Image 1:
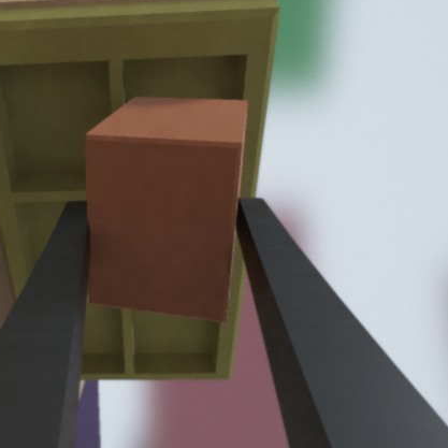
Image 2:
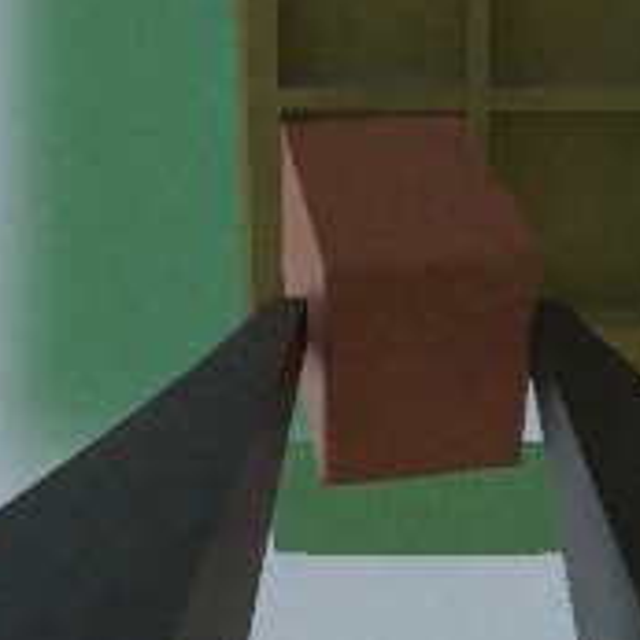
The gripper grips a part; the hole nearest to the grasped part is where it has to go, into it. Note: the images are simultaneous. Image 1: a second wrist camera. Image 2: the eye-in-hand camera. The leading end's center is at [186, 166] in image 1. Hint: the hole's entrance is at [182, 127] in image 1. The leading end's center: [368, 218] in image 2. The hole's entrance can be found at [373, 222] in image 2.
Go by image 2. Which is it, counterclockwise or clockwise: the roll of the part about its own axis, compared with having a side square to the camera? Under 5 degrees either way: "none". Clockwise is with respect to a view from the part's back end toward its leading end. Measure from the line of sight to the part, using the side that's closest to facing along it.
clockwise
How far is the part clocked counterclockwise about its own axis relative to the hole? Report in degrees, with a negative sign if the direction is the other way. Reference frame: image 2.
-1
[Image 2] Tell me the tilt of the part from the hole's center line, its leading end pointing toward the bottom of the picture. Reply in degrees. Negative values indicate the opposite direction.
-14
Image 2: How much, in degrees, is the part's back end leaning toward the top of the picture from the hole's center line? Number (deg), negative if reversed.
-14
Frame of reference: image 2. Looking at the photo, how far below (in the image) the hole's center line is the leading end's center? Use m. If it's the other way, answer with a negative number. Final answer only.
-0.004
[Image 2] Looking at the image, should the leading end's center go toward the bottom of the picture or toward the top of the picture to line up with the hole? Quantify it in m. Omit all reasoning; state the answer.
down, 0.004 m
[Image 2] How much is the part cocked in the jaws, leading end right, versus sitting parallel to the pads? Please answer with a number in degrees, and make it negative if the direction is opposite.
-13
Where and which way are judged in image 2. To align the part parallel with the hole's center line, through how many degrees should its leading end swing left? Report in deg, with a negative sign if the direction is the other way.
-13
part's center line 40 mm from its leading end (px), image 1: [160, 225]
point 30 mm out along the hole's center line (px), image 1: [193, 185]
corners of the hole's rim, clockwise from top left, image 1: [122, 59], [247, 54], [234, 186], [127, 189]
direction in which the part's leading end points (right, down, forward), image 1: [0.27, -0.36, 0.89]
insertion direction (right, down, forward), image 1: [0.04, -0.58, 0.81]
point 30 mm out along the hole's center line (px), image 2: [365, 274]
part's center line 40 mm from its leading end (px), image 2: [423, 360]
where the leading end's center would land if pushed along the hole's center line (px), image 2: [372, 197]
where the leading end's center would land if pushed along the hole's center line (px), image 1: [182, 141]
